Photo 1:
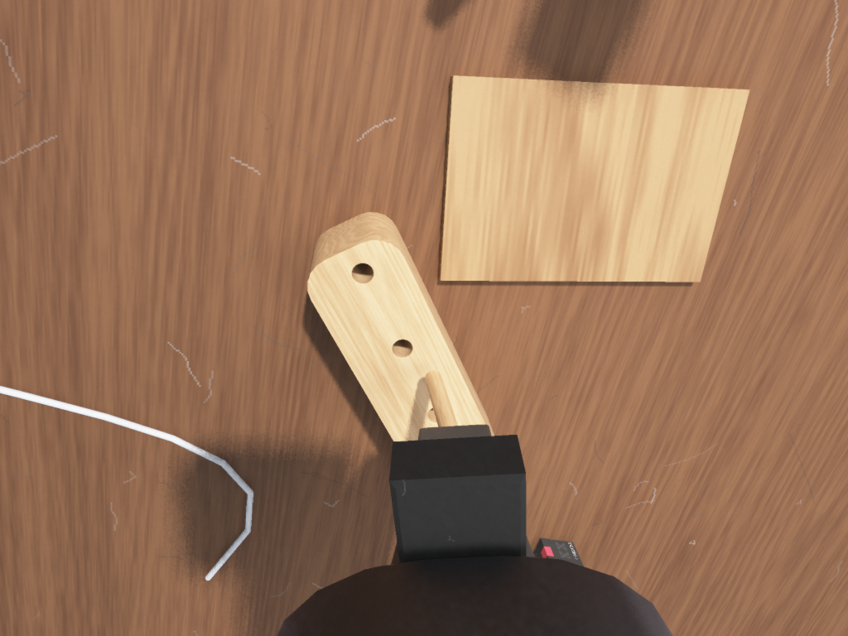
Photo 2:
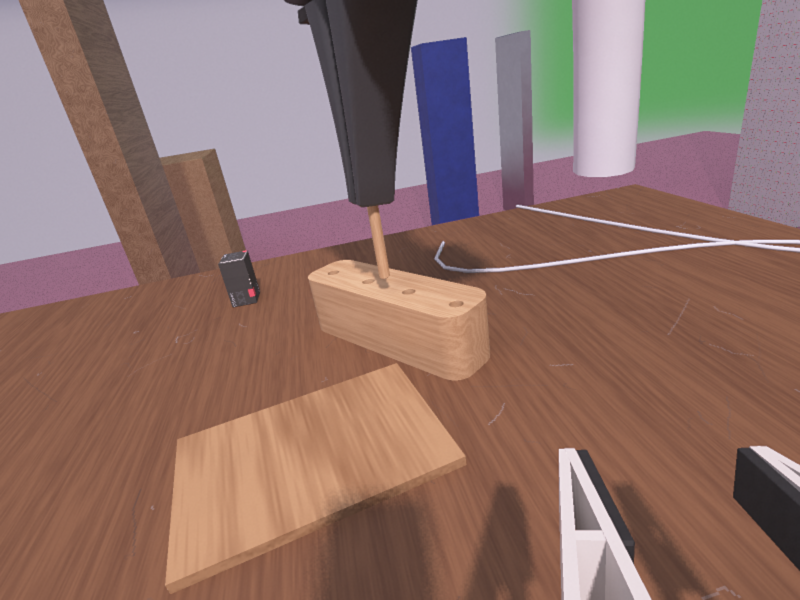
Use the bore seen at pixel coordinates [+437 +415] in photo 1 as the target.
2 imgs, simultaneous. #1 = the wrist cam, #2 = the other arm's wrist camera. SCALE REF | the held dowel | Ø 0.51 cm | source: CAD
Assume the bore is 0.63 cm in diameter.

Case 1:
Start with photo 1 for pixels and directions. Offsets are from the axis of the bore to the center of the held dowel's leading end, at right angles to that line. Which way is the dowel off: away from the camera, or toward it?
toward
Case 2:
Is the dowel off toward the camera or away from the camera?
toward the camera
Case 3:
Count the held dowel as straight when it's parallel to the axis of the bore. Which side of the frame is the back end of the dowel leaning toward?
Right
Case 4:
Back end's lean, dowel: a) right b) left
a
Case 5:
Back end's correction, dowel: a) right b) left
b
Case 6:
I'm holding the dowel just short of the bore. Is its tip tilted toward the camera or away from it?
Away from the camera.
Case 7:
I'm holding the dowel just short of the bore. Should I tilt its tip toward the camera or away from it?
Toward the camera.
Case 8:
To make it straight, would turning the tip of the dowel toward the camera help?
Yes
